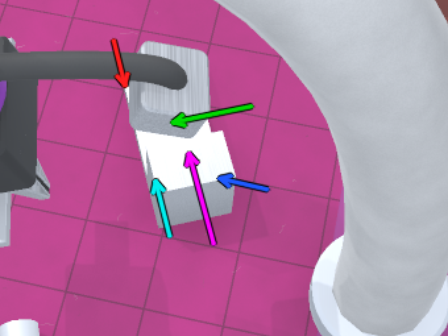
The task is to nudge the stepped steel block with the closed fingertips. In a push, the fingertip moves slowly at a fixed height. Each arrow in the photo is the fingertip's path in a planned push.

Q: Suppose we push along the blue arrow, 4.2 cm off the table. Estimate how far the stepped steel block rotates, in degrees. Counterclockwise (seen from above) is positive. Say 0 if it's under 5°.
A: -9
